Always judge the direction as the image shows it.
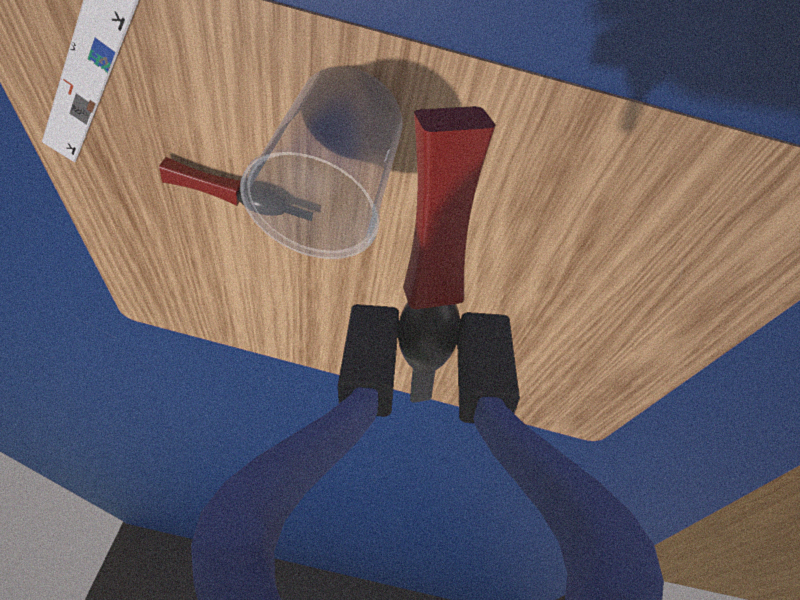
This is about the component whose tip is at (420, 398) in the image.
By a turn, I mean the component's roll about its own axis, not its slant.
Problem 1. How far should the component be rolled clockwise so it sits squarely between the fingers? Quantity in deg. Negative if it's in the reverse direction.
16
